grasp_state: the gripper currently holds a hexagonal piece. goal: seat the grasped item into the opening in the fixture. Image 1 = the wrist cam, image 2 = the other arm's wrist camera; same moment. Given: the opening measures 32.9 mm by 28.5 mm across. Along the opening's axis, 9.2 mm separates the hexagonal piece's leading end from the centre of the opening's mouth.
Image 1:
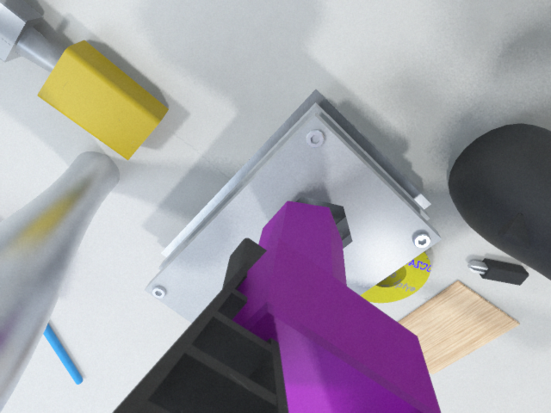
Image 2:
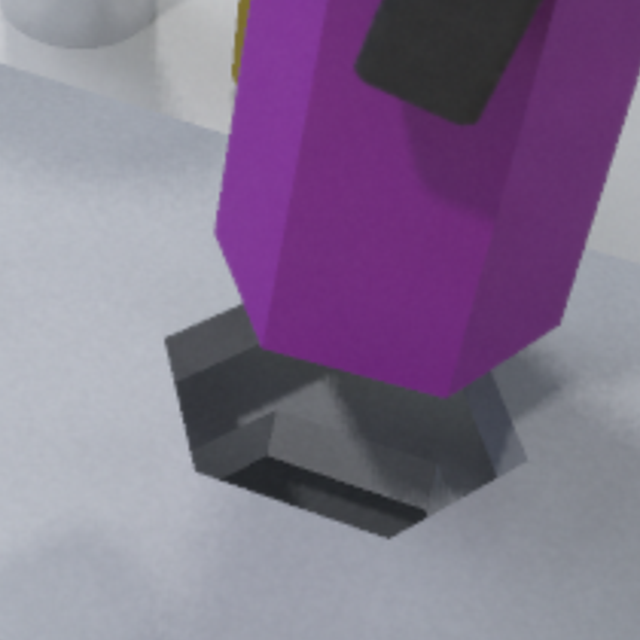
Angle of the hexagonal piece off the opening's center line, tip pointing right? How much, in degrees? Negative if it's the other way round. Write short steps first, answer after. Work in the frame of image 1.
Tip at [302, 234]
50 mm back along its center line: [294, 338]
If it were straight, that would be at [294, 338]
The difference has a component of 0.0 px right
At about 3.96 px/mm, that's 0.0 / 3.96 = 0.0 mm
Its back end leans asin(0.0 / 50) = 0° that way
So: 0
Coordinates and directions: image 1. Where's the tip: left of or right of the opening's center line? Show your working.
Tip at [302, 234], opening at [312, 231]
Gap along the axis ≈ 9.2 mm
Pushed straight in, it lands at [303, 222]
Its miss has a component of 10.1 px left
Scale that way ≈ 2.51 px/mm
Offset = 10.1 / 2.51 = 4.0 mm
So: left
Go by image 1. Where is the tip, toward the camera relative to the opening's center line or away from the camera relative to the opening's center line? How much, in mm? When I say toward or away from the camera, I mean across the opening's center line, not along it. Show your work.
Image 1: tip at [302, 234], opening at [312, 231]
Image 2: tip at [385, 278], opening at [342, 398]
Let g be the gap along the axis, d the offset away from image 1's camera, and s the offset to the right in image 1
s ≈ -4.0 mm
In image 1 it looks 1.2 mm out along the axis: 0.52 g + 0.85 d + 0.02 s = 1.2
In image 2 it looks 10.7 mm out along the axis: 0.76 g - 0.36 d - 0.55 s = 10.7
Solving: g = 9.2 mm, d = -4.1 mm
So: 4.1 mm toward
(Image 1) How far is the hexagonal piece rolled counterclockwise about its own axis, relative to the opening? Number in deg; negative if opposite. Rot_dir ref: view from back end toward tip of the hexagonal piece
5
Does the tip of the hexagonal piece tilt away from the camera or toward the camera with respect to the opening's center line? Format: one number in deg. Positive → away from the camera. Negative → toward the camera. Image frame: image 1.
0
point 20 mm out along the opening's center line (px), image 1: [312, 261]
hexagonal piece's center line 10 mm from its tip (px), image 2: [407, 182]
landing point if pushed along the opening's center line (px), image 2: [365, 360]
